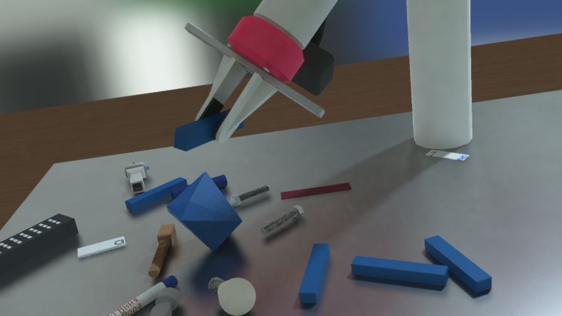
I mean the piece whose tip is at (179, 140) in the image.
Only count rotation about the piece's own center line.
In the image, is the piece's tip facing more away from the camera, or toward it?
toward
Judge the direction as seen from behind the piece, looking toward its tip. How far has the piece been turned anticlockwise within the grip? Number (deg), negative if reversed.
-18.1
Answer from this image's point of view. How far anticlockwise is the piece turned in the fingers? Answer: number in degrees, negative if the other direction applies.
18.1
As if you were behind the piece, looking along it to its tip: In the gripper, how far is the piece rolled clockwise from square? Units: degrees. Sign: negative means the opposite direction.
18.1
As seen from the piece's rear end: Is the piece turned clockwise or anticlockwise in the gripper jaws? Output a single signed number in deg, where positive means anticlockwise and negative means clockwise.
-18.1
